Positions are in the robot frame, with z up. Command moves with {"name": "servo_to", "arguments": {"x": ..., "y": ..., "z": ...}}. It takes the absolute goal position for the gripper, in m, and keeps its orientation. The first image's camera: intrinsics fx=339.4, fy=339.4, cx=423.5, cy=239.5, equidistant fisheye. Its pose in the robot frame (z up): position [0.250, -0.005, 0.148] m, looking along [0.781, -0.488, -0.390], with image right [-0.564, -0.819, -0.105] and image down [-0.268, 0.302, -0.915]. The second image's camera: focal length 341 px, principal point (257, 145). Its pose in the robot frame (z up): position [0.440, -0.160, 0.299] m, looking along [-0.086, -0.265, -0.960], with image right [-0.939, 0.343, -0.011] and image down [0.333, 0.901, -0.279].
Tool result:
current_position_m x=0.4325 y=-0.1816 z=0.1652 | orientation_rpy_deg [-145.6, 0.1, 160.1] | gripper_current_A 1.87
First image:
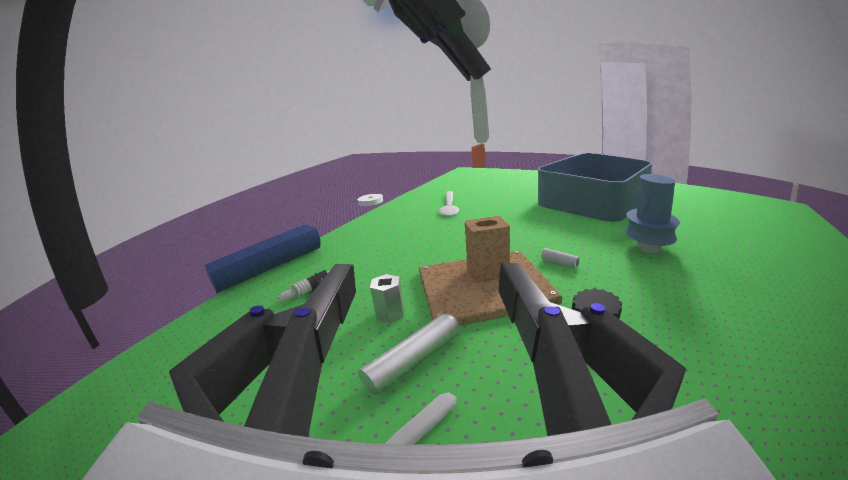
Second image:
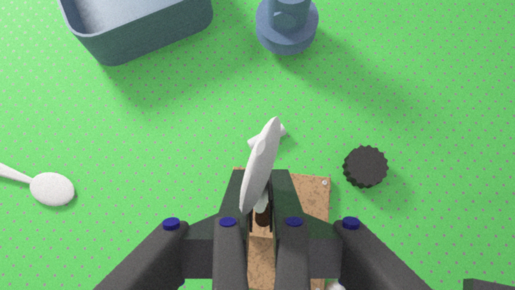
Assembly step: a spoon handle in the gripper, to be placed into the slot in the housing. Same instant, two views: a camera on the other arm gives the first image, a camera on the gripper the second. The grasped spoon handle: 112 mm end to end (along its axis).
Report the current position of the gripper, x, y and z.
x=0.4325 y=-0.1816 z=0.1652
